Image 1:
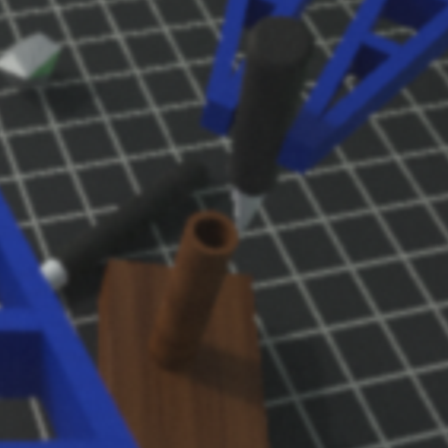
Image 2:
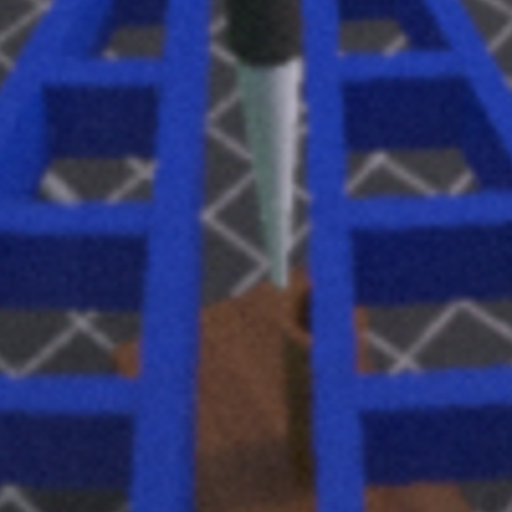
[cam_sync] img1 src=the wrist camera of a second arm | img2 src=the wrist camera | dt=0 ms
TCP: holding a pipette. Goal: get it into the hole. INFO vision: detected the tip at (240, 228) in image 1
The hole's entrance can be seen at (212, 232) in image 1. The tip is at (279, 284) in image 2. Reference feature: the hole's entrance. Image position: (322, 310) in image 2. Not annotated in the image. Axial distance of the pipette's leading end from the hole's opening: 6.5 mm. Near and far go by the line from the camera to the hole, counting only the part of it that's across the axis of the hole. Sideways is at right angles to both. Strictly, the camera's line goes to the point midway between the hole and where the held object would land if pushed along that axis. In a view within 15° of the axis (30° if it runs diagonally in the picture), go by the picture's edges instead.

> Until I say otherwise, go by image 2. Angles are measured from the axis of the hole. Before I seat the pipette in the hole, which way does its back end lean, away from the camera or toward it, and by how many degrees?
Away from the camera, by 22 degrees.
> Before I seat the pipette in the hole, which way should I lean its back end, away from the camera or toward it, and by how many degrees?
Toward the camera, by 22 degrees.
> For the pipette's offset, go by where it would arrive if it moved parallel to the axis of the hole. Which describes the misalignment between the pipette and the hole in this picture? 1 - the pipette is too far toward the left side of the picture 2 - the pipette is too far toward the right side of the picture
1
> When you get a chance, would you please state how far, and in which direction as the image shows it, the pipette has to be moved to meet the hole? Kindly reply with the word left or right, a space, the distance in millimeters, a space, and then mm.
right 5.4 mm
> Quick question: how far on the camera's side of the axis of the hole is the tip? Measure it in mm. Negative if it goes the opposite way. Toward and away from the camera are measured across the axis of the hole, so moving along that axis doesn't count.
-0.5
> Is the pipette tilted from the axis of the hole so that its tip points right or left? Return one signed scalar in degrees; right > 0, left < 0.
0
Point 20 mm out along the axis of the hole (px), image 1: (231, 176)
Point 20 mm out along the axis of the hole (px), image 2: (320, 230)
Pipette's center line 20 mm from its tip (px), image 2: (272, 158)
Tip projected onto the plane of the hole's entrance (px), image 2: (281, 309)
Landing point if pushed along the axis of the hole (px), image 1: (234, 245)
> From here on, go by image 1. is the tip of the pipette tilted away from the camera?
yes
